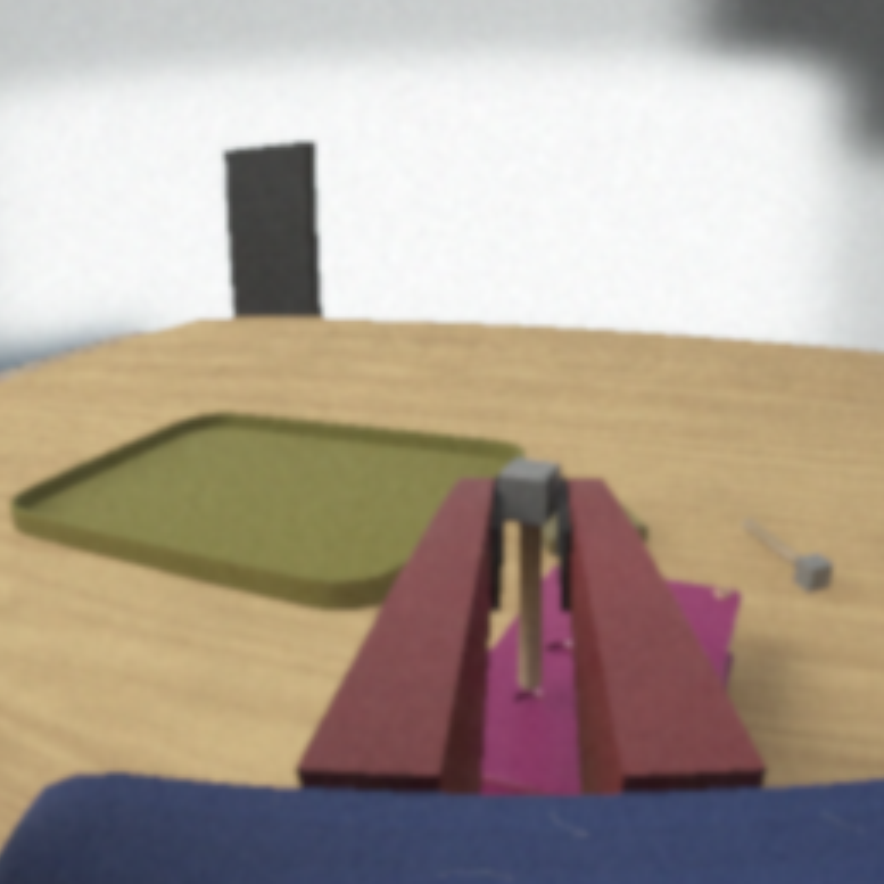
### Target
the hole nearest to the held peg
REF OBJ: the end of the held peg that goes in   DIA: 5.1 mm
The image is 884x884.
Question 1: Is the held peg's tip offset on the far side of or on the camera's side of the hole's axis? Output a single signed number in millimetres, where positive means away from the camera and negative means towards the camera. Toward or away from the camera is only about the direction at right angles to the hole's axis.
-0.5

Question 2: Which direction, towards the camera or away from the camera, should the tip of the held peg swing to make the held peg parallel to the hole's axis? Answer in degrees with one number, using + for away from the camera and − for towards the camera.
0.0
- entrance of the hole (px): (529, 698)
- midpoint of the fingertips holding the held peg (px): (531, 514)
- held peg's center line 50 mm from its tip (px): (530, 481)
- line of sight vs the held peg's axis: 55.0°
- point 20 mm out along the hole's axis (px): (529, 623)
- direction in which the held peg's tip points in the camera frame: [0.00, 0.93, 0.37]

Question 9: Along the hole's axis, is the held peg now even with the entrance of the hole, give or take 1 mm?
no
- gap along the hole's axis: 3.1 mm
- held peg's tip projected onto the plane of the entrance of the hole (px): (530, 699)
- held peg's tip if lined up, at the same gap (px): (529, 687)
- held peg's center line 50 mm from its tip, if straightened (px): (530, 481)
